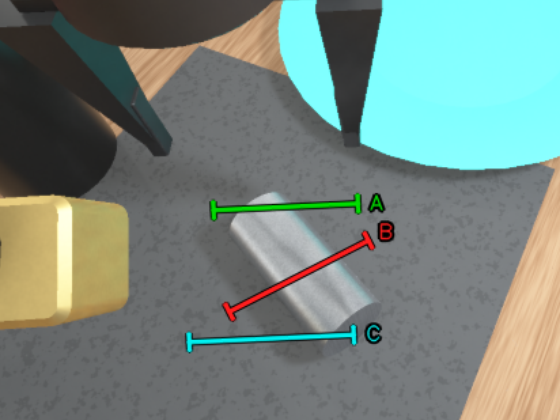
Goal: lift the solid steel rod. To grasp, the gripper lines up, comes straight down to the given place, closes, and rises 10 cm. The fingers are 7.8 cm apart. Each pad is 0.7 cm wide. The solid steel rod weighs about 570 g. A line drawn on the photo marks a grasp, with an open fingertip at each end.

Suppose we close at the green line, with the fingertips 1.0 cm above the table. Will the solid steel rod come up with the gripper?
No.
